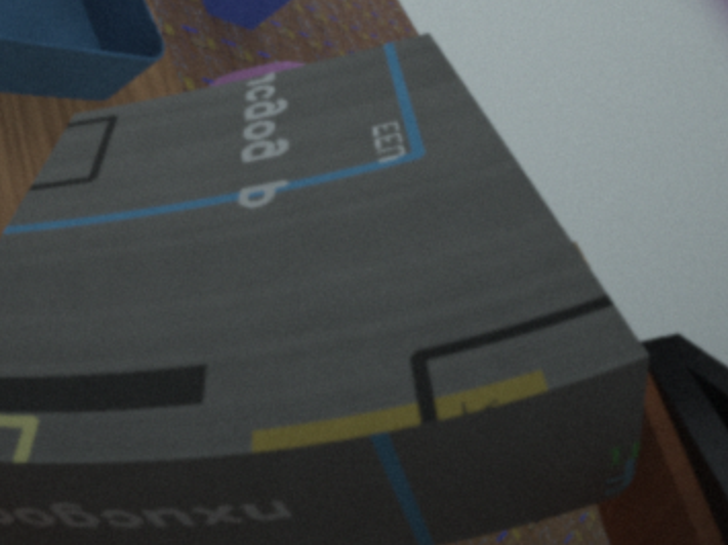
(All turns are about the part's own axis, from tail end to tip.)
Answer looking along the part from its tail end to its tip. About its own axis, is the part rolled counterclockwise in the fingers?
yes

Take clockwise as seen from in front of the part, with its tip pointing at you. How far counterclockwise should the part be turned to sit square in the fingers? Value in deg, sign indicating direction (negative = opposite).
16
